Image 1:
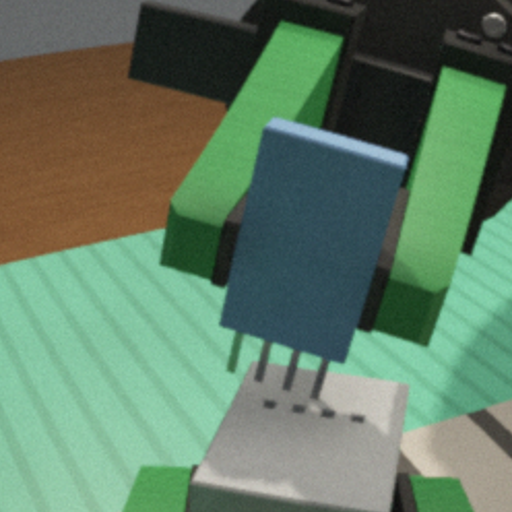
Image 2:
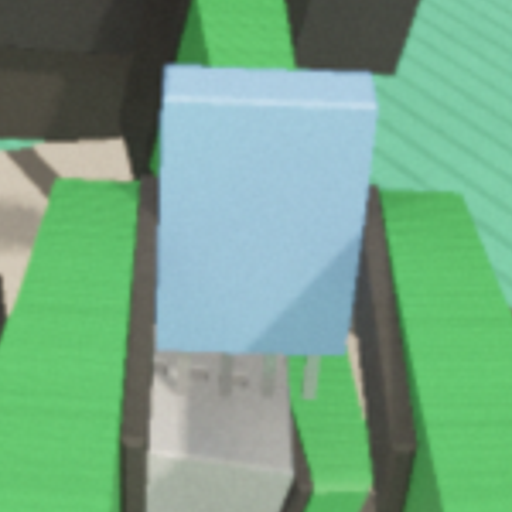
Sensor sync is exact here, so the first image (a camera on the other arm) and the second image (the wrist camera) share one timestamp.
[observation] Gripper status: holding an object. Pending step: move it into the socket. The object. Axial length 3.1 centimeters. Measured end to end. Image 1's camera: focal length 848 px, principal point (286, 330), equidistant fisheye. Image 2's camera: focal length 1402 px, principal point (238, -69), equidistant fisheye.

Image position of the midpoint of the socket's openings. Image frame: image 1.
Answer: (313, 411)
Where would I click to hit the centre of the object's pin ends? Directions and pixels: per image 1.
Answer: (272, 383)
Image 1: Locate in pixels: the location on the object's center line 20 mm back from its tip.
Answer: (312, 233)
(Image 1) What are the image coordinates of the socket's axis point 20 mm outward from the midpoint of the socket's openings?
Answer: (326, 251)
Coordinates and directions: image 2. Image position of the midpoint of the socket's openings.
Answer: (179, 369)
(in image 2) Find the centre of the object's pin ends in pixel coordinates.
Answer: (245, 393)
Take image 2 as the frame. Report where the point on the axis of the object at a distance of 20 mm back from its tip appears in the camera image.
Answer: (260, 205)
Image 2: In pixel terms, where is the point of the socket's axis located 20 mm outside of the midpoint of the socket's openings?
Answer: (232, 189)
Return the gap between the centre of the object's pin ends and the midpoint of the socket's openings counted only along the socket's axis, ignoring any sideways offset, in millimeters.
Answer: 1
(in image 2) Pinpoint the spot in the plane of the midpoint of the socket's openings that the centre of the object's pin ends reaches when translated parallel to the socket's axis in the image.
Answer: (242, 402)
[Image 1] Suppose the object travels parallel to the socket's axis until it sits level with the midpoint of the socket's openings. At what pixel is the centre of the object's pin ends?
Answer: (272, 392)
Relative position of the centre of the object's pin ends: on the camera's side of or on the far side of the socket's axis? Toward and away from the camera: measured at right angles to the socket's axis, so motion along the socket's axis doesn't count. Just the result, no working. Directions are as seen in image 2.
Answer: Camera's side
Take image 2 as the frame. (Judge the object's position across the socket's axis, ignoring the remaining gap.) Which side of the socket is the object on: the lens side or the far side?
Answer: the lens side
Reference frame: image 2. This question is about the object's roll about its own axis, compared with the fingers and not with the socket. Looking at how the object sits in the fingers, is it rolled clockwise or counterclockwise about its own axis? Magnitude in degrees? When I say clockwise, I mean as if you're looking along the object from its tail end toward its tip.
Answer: 0°
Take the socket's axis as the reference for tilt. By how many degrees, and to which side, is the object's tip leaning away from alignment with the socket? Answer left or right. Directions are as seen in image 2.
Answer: 10 degrees, right
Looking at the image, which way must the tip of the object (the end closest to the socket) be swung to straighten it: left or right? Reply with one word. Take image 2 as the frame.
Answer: left
